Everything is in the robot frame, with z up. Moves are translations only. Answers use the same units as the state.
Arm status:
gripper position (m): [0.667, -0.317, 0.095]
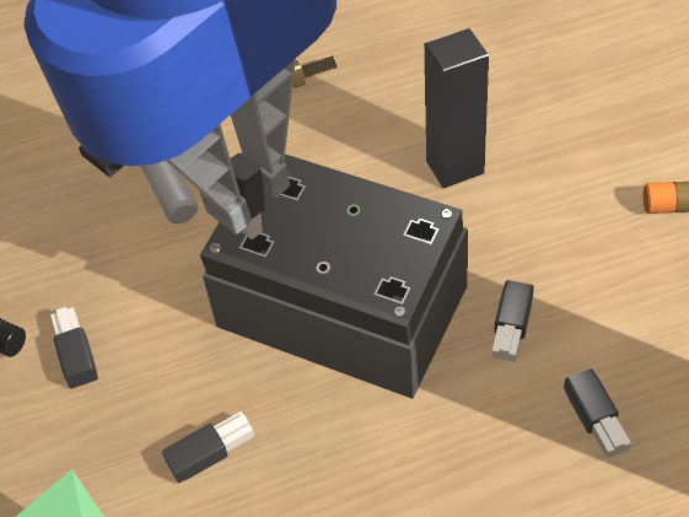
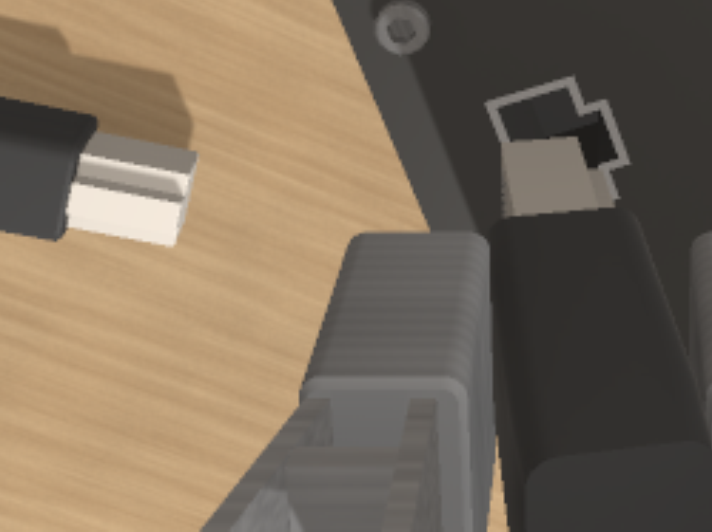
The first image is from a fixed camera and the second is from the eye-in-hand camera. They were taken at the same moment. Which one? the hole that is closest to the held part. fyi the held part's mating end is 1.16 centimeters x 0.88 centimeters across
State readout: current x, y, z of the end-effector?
[0.667, -0.317, 0.095]
